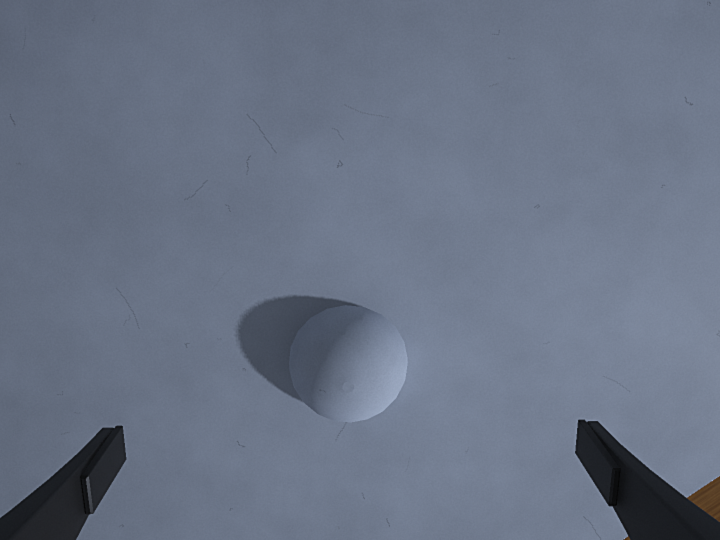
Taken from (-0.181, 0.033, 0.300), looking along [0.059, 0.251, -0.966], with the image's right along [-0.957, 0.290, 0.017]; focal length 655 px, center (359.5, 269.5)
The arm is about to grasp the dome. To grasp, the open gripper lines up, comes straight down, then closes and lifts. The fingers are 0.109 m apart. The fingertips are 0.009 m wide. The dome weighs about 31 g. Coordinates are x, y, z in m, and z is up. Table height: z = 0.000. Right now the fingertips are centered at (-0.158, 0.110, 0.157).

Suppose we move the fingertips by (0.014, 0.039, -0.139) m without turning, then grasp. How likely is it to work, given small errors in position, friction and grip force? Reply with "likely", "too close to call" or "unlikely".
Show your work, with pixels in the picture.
Open fingertips: (228, 369) and (464, 366)
Their height above the table: 0.018 m
Way in: clear.
The fingers overlap it by 0.011 m from their tips.
They meet a corner or a slope.
That's too steep for friction to hold.
Answer: unlikely
